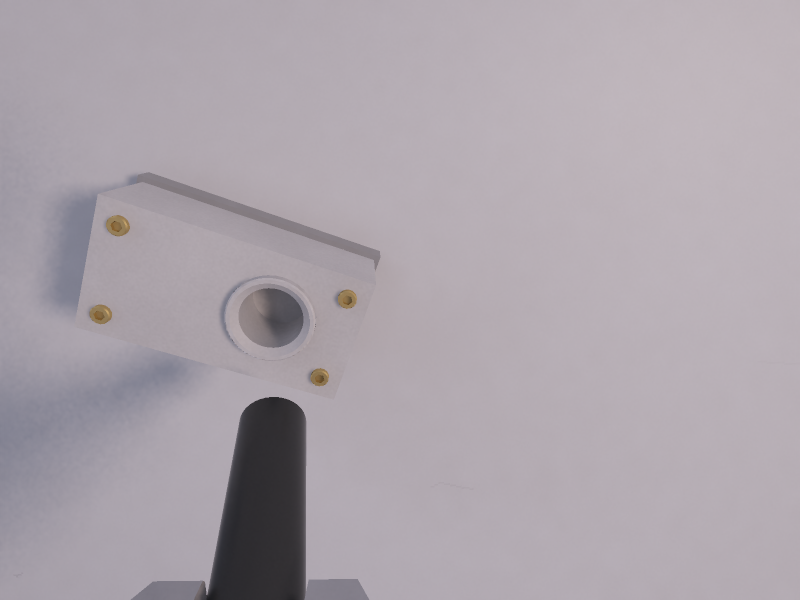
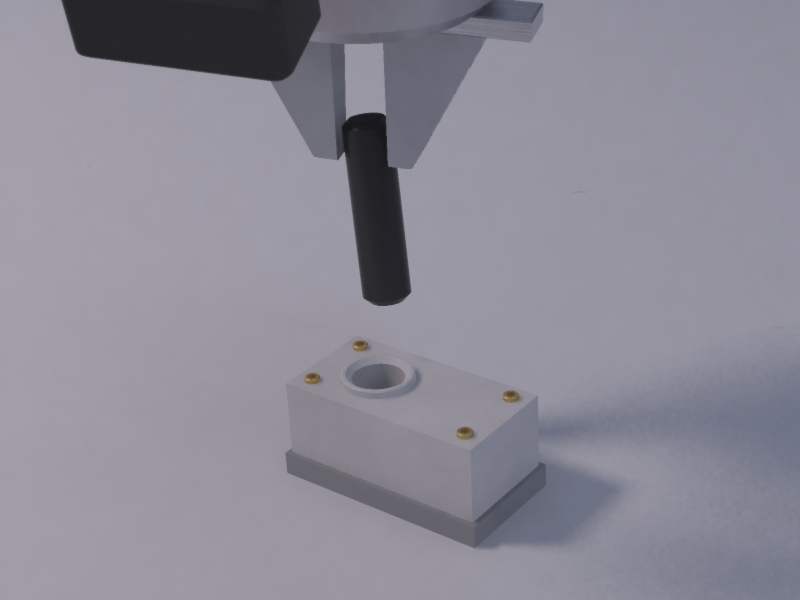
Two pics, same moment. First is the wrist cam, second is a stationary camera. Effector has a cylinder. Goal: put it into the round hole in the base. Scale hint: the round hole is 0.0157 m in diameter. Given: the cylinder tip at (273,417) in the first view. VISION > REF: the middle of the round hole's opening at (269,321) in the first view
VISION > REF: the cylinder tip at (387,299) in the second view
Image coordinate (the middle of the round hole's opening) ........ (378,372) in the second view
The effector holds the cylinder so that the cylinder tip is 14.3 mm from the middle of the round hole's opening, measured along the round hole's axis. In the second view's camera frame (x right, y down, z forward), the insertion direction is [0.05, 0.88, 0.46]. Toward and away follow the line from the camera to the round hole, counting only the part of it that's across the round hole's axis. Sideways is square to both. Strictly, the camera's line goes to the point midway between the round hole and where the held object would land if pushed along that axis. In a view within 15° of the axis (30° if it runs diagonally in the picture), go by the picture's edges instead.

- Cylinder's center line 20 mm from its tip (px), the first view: (267,485)
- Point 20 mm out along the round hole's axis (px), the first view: (252,358)
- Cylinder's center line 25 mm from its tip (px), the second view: (378,218)
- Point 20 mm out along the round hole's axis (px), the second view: (374,311)
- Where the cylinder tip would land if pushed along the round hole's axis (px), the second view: (390,341)
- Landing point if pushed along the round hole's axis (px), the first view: (283,386)
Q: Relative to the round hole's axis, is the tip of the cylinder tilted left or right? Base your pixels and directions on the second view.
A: Right
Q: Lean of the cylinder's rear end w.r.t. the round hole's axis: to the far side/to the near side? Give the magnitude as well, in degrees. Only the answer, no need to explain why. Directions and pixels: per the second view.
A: Far side, 8°
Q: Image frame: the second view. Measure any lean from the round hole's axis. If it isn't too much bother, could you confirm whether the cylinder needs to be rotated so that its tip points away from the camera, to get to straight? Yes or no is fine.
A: Yes
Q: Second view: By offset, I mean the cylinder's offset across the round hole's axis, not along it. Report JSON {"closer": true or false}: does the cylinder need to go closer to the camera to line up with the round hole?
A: {"closer": true}
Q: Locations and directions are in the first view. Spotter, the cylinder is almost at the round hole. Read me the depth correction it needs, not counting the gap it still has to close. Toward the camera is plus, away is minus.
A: +15.8 mm
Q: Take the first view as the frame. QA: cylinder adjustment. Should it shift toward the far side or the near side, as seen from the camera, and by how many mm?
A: Near side, 15.8 mm
